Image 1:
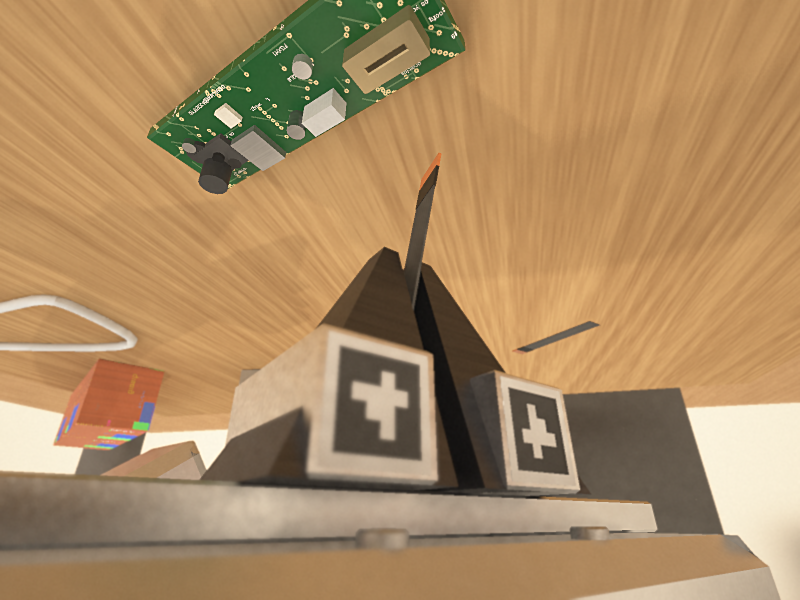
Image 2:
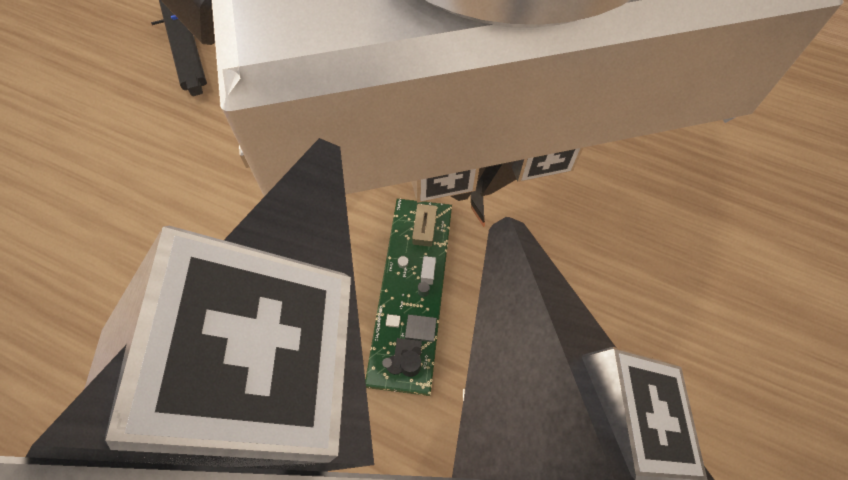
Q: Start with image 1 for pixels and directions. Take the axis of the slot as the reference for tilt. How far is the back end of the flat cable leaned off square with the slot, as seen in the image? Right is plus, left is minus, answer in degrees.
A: -9°
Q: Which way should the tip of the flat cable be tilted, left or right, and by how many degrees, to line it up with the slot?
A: Left, 9 degrees
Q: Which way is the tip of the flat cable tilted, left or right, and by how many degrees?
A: Right, 9 degrees
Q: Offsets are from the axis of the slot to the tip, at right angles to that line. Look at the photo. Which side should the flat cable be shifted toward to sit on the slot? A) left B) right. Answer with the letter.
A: A
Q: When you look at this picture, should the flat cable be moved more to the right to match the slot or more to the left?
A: left
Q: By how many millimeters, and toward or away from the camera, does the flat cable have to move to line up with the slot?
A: 18.8 mm toward the camera.
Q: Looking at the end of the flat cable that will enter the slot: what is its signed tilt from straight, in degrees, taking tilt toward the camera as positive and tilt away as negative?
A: -3°
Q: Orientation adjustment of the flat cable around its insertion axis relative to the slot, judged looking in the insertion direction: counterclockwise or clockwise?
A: clockwise
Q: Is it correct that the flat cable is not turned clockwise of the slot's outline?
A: Yes
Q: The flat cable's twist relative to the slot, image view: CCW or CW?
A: CCW
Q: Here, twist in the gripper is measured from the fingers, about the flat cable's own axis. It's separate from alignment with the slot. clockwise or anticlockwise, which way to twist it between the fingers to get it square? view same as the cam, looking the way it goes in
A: clockwise
